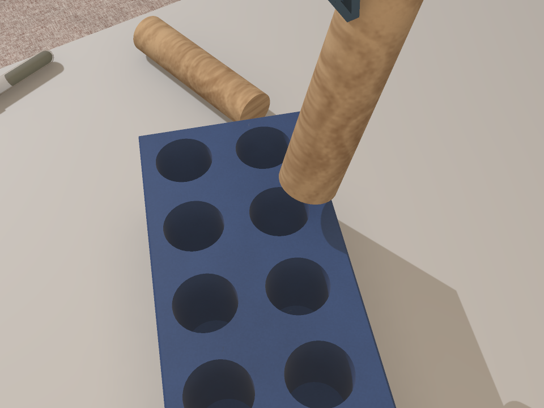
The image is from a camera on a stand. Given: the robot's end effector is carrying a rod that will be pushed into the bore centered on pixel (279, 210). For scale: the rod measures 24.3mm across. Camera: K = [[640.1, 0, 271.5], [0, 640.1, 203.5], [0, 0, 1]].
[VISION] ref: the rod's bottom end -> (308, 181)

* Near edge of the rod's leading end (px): (309, 204)
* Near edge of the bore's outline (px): (278, 236)
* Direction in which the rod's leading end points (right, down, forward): [-0.23, 0.65, 0.73]
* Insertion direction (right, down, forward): [0.02, 0.59, 0.81]
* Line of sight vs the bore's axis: 35°
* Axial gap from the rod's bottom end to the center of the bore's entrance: 12.1 mm
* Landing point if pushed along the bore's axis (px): (307, 199)
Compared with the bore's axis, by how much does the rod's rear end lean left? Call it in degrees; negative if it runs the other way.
-14
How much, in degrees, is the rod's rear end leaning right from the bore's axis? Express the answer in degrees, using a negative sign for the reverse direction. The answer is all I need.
+14
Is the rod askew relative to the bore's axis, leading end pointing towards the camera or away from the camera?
Towards
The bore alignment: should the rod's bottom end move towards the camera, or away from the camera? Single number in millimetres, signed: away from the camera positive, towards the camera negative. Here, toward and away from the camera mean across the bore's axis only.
-6.1
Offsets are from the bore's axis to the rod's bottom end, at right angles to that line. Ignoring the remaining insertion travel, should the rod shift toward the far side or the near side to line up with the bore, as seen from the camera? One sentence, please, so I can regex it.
It should shift toward the near side.
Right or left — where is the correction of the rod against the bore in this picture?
Left
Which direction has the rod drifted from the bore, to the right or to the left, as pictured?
It has drifted to the right.
